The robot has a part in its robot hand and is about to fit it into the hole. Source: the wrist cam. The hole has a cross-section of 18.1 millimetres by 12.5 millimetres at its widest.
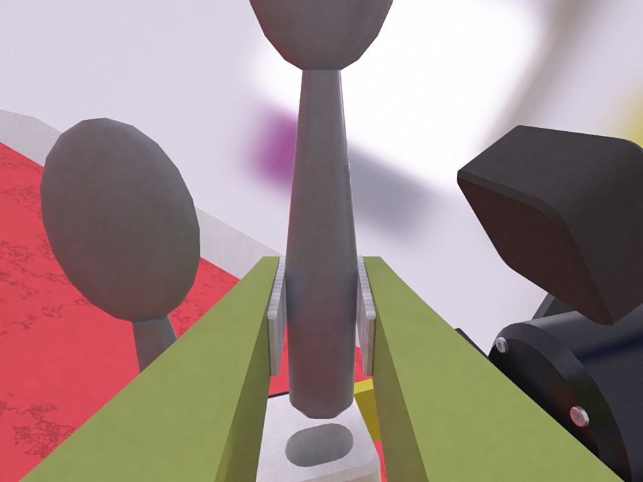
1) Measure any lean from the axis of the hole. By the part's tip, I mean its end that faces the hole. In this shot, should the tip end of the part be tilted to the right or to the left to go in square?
It should be tilted to the right.
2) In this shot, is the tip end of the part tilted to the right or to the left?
It's tilted to the left.
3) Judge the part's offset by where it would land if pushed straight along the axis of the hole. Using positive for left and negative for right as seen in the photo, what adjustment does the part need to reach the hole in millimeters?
+1.7 mm
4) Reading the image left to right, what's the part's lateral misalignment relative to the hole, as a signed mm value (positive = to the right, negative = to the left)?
+1.7 mm
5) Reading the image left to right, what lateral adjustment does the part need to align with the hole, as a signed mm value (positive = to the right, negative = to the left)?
-1.7 mm
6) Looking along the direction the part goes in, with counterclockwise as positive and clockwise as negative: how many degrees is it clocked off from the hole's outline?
-12°
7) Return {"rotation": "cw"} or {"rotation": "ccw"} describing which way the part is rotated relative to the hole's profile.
{"rotation": "cw"}
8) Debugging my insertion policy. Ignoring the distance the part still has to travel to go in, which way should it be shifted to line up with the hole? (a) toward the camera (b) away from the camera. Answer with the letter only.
a
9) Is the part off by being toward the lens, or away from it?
Away from the lens, 0.7 mm.
